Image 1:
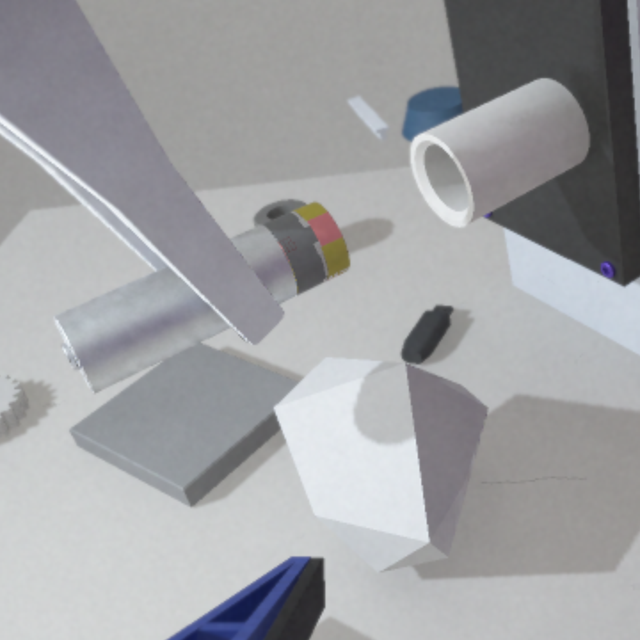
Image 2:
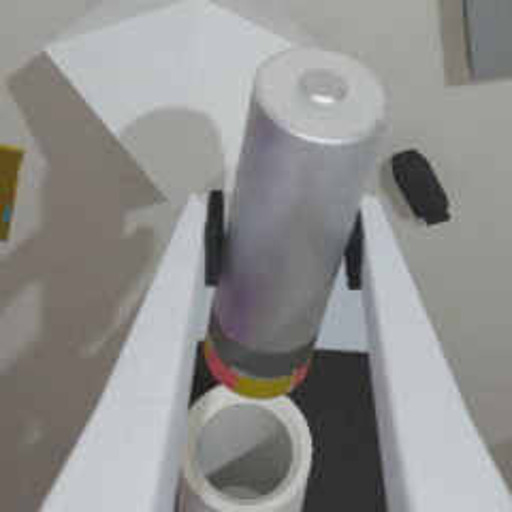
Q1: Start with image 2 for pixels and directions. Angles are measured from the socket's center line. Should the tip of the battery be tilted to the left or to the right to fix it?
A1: The tip should be tilted to the right.
